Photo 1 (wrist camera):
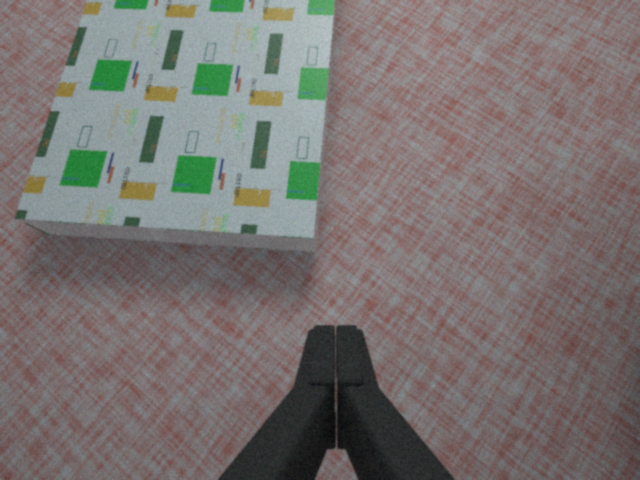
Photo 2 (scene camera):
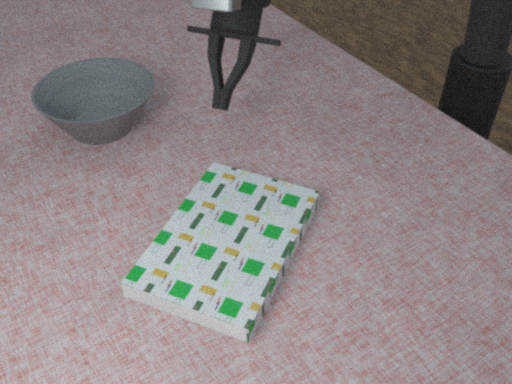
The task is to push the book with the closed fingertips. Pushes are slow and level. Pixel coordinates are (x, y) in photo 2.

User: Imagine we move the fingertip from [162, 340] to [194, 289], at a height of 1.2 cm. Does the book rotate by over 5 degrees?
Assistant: No.
